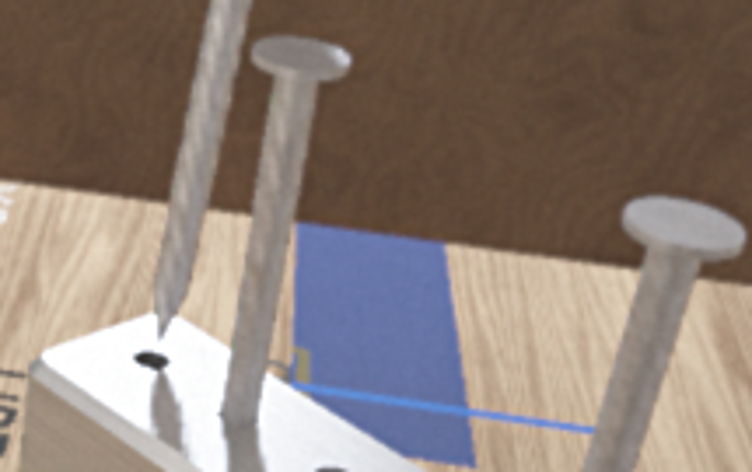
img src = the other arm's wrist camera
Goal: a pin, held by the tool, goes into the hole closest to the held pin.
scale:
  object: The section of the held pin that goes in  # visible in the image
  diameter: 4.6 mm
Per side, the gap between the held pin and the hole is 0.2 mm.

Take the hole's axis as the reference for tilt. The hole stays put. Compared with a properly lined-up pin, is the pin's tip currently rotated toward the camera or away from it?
The tip is rotated 11° toward the camera.
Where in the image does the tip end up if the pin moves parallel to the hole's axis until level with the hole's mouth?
(158, 350)
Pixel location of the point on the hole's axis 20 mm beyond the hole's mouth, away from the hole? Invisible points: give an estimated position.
(171, 214)
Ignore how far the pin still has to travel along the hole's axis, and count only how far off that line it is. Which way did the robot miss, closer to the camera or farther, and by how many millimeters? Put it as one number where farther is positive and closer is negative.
+3 mm
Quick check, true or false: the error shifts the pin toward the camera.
False
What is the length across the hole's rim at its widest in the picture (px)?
40 px
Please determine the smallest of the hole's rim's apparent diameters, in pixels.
20 px
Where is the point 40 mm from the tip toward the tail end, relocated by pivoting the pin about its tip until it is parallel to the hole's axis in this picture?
(202, 34)
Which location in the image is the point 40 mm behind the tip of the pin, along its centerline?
(226, 22)
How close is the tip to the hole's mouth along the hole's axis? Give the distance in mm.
1 mm
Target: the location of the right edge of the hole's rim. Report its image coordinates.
(171, 362)
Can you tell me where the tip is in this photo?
(159, 341)
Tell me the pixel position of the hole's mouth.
(151, 359)
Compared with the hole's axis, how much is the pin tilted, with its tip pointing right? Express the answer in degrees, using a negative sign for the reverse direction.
-4
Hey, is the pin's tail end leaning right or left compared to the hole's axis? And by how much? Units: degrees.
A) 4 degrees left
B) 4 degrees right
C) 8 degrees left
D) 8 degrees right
B
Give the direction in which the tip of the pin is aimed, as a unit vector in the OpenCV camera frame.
[-0.17, 0.93, 0.34]
